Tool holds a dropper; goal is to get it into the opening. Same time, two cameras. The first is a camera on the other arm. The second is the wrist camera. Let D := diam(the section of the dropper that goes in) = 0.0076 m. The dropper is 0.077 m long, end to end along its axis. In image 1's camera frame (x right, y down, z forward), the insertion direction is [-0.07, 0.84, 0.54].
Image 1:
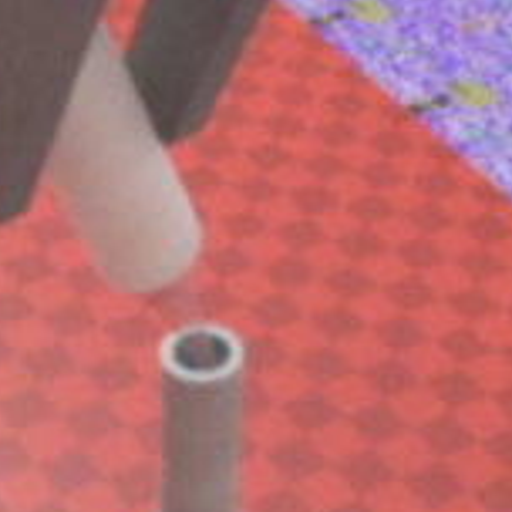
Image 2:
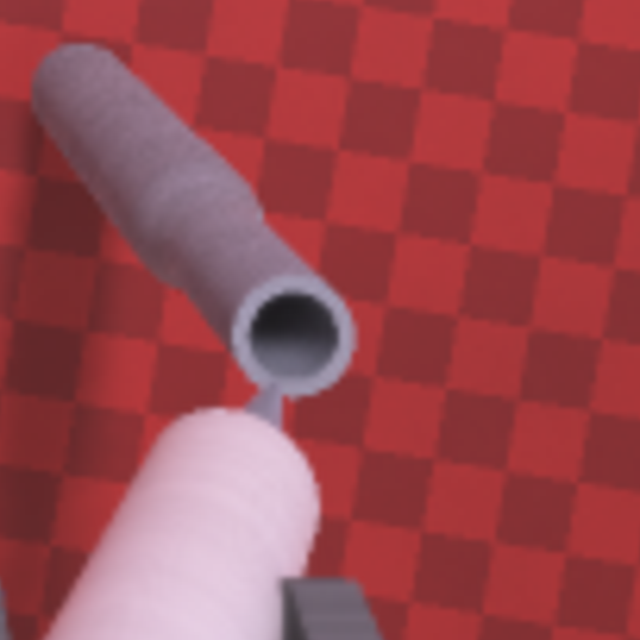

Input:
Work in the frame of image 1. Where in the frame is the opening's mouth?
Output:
(201,352)
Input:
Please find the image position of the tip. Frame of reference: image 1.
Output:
(210,368)
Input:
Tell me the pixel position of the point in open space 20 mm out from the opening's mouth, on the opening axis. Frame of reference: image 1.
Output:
(204,236)
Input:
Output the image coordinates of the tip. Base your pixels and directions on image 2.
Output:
(274,389)
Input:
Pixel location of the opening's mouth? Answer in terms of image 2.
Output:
(293,336)
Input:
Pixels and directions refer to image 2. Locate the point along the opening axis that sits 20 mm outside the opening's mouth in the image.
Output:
(361,413)
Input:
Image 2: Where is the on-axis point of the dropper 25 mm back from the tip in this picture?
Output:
(234,483)
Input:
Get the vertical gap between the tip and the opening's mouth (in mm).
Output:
1.3
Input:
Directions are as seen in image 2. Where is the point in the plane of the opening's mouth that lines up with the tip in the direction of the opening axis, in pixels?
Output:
(270,384)
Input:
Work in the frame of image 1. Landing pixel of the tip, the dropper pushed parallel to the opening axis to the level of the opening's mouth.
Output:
(210,376)
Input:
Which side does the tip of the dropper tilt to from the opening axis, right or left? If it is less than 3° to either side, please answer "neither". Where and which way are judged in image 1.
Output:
right
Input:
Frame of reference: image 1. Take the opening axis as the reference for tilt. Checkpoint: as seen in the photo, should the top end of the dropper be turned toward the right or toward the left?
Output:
right
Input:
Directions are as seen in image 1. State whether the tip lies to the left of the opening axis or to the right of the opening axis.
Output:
right
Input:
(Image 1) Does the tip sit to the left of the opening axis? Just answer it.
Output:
no
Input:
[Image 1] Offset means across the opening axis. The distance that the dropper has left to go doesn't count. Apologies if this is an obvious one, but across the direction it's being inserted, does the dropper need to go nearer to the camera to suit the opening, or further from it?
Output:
further
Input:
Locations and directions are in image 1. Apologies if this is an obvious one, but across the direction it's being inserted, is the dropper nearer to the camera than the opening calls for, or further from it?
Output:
nearer
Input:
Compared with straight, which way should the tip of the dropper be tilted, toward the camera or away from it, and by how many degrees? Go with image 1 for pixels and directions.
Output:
Toward the camera, 14°
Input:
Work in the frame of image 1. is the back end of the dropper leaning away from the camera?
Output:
no
